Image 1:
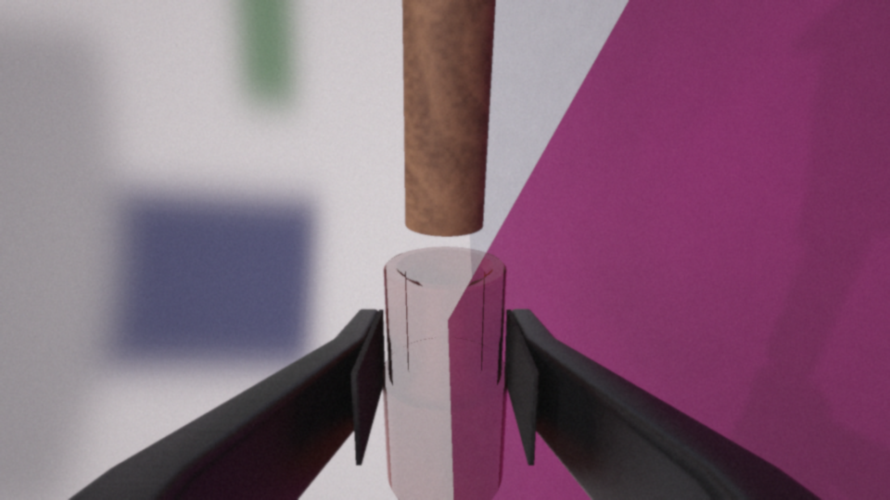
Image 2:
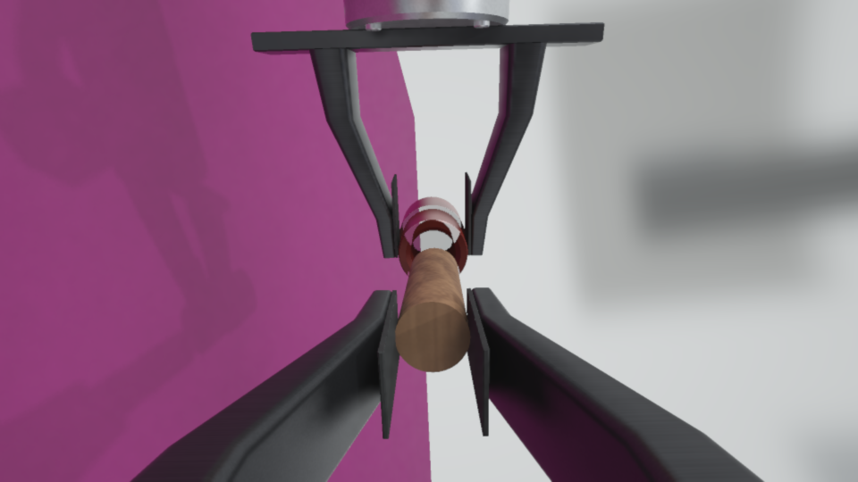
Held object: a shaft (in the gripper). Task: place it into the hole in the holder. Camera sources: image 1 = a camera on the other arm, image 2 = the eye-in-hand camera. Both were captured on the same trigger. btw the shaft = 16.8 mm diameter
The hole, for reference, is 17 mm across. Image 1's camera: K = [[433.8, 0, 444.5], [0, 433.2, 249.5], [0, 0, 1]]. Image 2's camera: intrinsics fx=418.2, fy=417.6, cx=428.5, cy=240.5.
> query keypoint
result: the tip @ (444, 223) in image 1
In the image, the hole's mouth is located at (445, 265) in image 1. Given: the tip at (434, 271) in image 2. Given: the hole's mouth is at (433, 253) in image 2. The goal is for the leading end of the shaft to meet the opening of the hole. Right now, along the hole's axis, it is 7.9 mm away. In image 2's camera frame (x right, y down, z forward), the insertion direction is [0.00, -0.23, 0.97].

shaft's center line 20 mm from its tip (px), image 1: (446, 126)
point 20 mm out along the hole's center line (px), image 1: (445, 169)
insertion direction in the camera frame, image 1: [0.00, 0.95, 0.32]
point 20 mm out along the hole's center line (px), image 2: (434, 270)
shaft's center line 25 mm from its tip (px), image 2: (433, 293)
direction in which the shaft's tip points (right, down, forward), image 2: [0.02, -0.19, 0.98]
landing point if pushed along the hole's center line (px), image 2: (433, 264)
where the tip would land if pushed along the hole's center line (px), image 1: (444, 258)

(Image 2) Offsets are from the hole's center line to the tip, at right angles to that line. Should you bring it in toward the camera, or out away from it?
In toward the camera

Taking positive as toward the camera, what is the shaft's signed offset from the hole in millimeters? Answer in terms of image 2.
-4 mm

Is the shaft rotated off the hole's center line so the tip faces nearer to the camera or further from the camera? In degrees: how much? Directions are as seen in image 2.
2 degrees further

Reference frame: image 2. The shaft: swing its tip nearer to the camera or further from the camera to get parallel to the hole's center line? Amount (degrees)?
2 degrees nearer

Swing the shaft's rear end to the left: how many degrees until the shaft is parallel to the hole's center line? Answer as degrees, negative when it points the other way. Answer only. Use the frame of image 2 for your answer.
-1

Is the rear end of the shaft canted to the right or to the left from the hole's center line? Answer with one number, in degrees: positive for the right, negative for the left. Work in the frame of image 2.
-1

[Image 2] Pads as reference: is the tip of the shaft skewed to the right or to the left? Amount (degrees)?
1 degree right

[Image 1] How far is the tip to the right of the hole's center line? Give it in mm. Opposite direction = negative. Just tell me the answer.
0
